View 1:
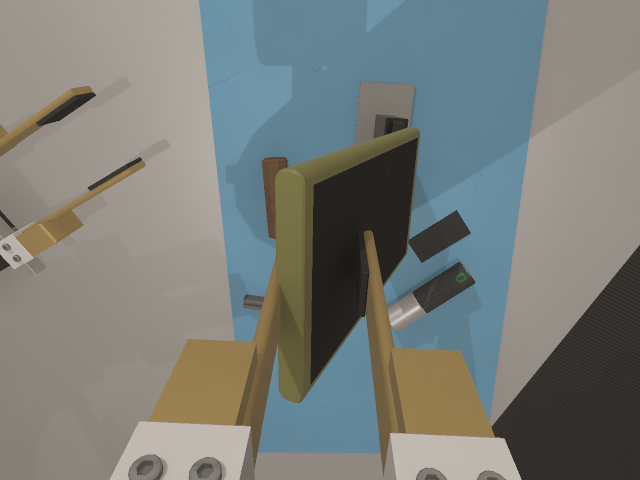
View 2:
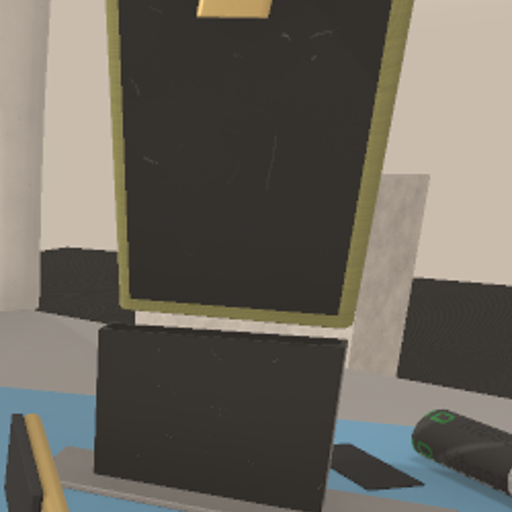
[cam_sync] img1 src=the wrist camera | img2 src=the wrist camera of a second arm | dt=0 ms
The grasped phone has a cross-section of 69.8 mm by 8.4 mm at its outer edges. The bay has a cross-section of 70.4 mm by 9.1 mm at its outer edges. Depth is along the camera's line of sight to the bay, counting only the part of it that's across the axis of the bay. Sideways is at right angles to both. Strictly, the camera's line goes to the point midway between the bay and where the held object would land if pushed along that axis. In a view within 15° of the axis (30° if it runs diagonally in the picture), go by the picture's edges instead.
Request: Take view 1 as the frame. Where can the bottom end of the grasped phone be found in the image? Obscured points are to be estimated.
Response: (405, 195)
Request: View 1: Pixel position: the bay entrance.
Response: (389, 188)
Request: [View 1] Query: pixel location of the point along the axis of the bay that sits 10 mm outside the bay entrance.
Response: (391, 192)
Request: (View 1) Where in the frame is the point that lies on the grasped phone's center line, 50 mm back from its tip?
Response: (376, 221)
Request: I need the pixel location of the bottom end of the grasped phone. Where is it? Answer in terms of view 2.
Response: (229, 312)
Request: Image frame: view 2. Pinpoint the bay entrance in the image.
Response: (215, 333)
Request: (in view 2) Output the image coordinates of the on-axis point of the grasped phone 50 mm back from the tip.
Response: (238, 164)
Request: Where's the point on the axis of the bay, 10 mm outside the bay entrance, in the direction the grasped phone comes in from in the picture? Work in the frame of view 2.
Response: (218, 302)
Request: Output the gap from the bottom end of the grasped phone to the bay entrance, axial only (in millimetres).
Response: 5.3 mm
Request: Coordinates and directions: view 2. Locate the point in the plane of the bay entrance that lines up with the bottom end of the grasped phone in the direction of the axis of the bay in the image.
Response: (227, 328)
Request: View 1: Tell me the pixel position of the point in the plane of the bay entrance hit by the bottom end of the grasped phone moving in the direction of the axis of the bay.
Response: (404, 193)
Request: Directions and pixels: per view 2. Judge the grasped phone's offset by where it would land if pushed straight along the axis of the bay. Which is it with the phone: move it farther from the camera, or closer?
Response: Move it closer to the camera, 7.9 mm.
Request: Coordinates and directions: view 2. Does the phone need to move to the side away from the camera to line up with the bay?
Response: No
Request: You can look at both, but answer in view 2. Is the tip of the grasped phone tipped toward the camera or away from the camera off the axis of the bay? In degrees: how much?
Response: away, 24°
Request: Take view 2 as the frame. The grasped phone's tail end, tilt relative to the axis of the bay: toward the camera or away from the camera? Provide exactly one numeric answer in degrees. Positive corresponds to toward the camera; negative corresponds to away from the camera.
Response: 24
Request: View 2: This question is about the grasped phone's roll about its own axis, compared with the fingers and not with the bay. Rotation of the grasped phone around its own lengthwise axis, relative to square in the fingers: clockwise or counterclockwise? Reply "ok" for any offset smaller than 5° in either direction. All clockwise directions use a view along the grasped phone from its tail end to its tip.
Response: ok
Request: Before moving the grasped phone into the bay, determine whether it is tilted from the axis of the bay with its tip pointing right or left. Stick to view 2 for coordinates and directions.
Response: right
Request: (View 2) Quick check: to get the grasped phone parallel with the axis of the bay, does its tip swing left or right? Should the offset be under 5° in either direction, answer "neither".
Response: neither
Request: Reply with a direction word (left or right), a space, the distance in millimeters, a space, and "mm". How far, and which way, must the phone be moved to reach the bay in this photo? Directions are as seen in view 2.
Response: left 3.5 mm
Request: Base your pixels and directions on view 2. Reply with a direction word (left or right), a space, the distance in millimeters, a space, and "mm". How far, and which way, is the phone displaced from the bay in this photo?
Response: right 3.5 mm
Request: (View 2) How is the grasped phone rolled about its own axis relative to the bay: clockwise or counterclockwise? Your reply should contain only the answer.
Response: counterclockwise
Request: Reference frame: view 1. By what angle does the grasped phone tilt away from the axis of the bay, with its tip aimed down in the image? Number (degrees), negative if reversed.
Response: -1
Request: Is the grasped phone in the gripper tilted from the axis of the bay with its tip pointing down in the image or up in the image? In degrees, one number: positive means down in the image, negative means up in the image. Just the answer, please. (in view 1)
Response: -1
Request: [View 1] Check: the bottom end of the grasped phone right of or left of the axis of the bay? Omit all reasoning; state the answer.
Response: right
